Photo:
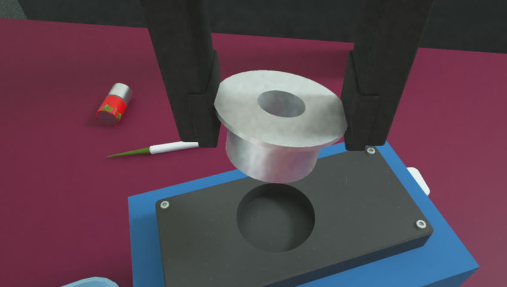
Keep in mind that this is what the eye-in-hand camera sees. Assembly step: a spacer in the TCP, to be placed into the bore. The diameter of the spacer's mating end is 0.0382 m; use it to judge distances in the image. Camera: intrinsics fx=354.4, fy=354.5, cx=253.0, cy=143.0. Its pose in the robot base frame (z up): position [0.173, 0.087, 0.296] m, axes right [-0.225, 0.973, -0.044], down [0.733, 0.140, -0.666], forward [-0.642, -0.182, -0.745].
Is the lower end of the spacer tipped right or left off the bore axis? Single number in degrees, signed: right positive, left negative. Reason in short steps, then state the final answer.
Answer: Lower end at [271, 150]
20 mm back along its center line: [279, 111]
If it were straight, that would be at [270, 116]
The difference has a component of 9.1 px right
At about 2.63 px/mm, that's 9.1 / 2.63 = 3.5 mm
Its top leans asin(3.5 / 20) = 10° that way, so its lower end points left
=> -10
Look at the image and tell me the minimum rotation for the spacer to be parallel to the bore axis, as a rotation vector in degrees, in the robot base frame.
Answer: [8, 11, 0]
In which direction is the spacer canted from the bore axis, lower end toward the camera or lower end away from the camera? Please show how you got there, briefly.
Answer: Lower end at [271, 150]
20 mm back along its center line: [279, 111]
If it were straight, that would be at [270, 116]
The difference has a component of 6.0 px away from the camera
At about 1.81 px/mm, that's 6.0 / 1.81 = 3.3 mm
Its top leans asin(3.3 / 20) = 9° that way, so its lower end points toward the camera
=> toward
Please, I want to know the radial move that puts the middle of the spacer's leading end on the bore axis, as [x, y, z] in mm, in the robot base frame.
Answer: [-0.1, 2.0, 0.0]
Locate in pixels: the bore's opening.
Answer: [275, 215]
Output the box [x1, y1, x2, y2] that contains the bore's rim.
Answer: [236, 183, 315, 252]
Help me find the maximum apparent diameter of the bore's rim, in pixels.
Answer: 79 px
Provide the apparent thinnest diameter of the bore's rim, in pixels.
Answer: 69 px
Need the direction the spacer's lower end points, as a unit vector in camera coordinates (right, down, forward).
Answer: [-0.14, 0.77, 0.62]
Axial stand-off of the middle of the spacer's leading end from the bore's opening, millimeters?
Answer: 52.2 mm
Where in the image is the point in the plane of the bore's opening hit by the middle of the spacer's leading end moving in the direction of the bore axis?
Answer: [271, 214]
